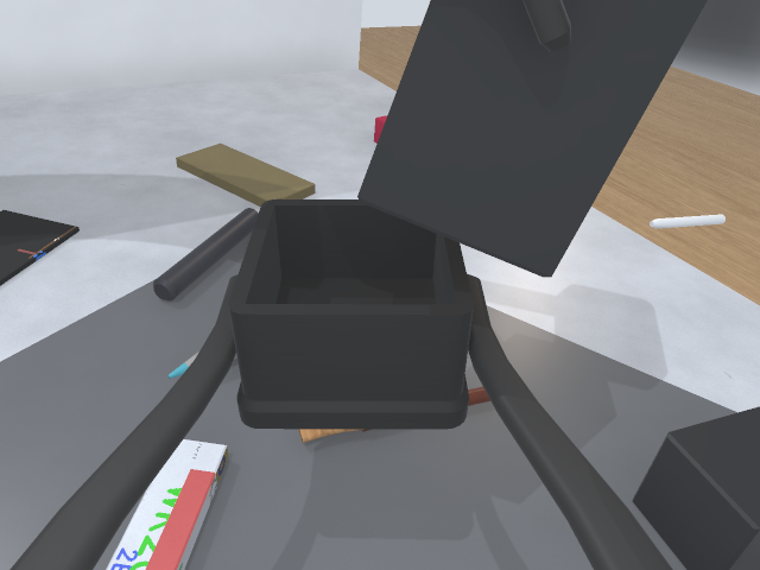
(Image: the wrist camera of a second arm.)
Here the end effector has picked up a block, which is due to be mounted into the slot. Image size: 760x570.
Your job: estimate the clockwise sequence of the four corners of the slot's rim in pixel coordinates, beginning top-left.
(274, 205), (438, 206), (457, 304), (245, 303)

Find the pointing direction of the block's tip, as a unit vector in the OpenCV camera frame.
[-0.35, 0.83, 0.42]

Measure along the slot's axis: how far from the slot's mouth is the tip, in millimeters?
10.7 mm

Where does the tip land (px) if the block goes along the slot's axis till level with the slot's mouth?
(451, 256)

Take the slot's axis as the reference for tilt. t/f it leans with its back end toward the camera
false

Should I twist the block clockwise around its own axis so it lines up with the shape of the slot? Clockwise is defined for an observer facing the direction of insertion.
no

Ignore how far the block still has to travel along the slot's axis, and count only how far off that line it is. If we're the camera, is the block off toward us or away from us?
toward us

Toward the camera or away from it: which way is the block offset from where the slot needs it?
Toward

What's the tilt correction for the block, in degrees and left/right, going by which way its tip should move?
19° right

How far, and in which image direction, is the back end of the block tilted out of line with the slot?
19° to the right

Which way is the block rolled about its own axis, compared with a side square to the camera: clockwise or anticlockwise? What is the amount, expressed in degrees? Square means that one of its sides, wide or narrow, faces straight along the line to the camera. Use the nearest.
6° anticlockwise

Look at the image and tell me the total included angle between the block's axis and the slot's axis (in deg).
21
